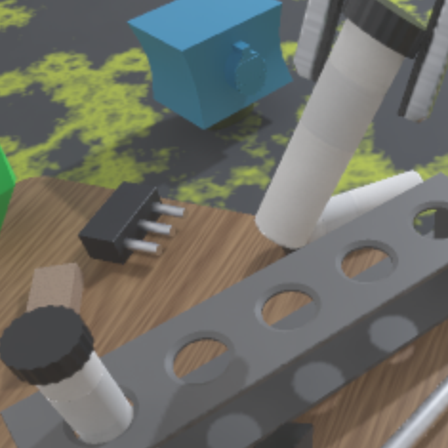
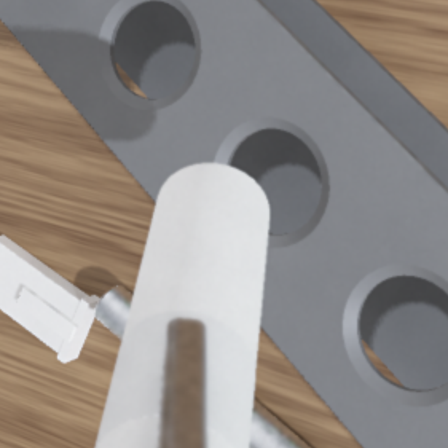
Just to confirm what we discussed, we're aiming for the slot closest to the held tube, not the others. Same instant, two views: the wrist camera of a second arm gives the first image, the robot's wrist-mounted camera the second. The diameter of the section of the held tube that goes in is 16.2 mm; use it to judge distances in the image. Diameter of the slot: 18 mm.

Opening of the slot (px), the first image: x=288, y=306
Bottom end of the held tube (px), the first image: x=279, y=232
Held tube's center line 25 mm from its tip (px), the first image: x=317, y=156
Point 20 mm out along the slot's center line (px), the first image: x=278, y=261
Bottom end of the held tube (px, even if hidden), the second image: x=213, y=206
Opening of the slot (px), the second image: x=269, y=182
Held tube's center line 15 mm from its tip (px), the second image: x=202, y=274
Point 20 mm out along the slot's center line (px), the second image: x=213, y=194
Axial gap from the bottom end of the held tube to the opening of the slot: 27.5 mm
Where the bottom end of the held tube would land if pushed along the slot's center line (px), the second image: x=291, y=188
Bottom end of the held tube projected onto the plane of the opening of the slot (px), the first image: x=292, y=297

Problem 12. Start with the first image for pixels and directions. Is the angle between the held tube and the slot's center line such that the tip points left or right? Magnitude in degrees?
34 deg left

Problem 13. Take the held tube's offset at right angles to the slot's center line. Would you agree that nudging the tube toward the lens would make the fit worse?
No

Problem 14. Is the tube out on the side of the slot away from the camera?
Yes

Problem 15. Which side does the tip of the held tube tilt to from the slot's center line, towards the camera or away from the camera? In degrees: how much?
9 deg towards

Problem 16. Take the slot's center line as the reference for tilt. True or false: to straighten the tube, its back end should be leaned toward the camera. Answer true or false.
true

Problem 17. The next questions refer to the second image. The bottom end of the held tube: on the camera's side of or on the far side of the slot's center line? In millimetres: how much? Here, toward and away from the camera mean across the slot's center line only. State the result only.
3.7 mm to the camera's side

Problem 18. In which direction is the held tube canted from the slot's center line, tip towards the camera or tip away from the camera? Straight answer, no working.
Away

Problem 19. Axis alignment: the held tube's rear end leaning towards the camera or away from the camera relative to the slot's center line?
Towards
